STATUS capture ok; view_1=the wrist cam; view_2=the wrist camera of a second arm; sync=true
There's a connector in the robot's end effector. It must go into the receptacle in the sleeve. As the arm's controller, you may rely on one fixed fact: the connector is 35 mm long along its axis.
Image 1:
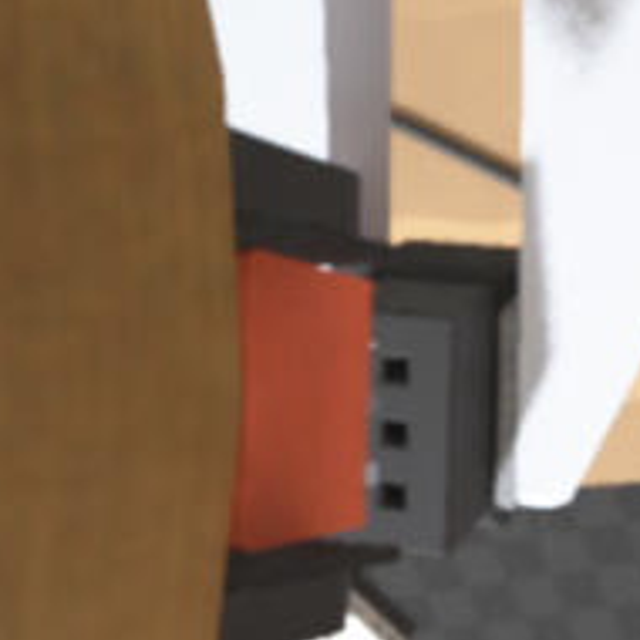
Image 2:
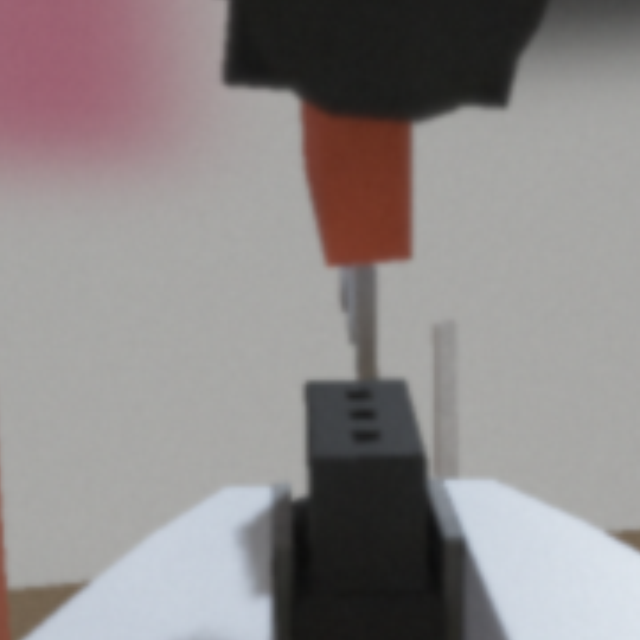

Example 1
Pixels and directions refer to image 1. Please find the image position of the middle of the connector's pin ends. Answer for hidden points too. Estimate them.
(368, 404)
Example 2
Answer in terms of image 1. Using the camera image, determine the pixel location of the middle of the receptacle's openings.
(394, 433)
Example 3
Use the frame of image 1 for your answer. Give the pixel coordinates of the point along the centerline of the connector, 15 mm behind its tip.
(307, 402)
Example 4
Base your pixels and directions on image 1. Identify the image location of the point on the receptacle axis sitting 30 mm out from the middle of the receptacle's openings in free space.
(252, 557)
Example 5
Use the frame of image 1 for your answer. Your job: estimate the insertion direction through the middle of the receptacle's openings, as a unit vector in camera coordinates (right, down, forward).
[0.32, -0.26, 0.91]
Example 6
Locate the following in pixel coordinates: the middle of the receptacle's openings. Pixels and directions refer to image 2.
(361, 414)
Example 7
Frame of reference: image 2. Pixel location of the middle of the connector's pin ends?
(358, 339)
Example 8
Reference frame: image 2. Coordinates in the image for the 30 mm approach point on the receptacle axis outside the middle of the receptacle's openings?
(357, 42)
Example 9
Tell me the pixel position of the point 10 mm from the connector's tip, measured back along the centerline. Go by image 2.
(355, 224)
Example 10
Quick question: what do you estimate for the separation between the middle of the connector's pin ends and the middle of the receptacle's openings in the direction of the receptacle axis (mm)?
8.0
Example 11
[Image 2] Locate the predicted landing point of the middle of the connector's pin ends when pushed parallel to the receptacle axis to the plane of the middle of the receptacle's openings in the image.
(359, 433)
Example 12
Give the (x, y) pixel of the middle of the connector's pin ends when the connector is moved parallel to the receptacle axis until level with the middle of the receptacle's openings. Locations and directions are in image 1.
(400, 378)
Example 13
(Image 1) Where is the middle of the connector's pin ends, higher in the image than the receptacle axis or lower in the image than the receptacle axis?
Higher
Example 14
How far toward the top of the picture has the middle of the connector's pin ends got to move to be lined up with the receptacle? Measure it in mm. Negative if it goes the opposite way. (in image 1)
-4.4
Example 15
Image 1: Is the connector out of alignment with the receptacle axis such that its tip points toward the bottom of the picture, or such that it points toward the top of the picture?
Down
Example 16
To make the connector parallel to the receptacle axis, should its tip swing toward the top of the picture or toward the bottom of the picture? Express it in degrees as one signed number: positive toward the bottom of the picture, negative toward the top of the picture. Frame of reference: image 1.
-15
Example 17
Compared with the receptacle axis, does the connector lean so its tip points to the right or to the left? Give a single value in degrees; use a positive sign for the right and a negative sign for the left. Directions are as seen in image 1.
-2
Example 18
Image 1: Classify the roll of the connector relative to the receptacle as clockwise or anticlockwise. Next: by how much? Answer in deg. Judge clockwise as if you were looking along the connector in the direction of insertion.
4 degrees anticlockwise
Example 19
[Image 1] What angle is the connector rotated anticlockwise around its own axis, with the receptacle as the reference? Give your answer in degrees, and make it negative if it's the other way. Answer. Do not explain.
4
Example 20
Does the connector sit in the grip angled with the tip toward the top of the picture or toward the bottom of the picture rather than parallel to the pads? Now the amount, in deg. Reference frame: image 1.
0 degrees
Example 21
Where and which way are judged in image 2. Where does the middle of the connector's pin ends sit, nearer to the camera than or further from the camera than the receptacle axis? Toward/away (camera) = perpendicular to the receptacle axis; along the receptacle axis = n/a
Nearer
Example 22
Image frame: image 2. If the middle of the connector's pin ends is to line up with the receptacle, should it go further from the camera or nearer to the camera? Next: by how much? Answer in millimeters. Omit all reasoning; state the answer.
4.4 mm further
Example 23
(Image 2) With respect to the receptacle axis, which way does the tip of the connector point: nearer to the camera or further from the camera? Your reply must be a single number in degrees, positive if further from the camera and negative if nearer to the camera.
15
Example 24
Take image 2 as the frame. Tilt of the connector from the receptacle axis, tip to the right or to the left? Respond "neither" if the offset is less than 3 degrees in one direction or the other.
neither
